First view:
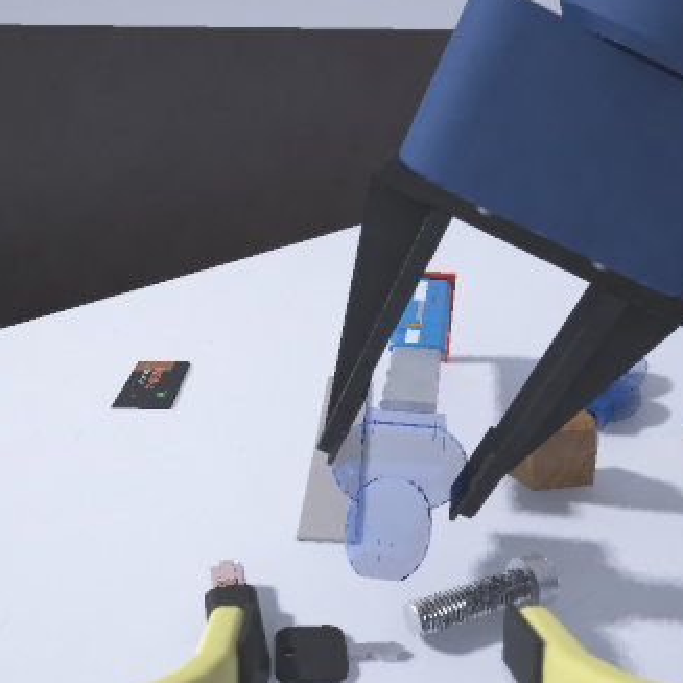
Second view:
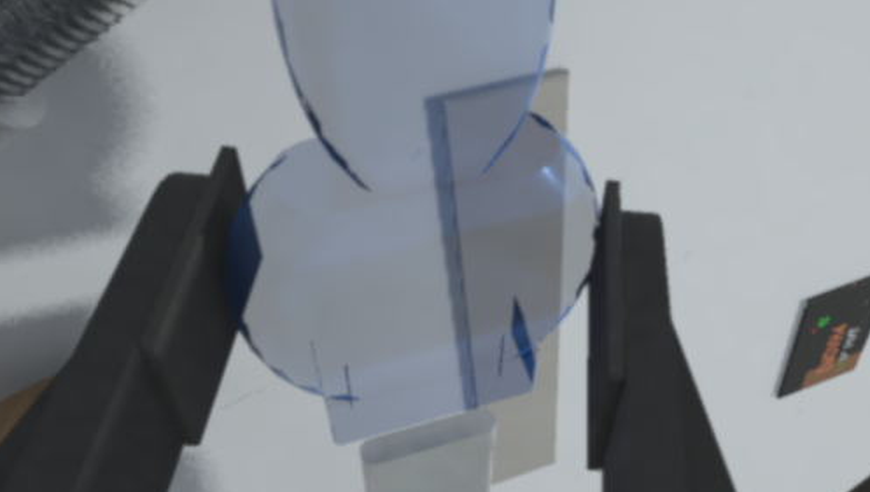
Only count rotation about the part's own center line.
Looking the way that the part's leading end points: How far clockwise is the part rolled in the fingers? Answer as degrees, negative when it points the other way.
-23
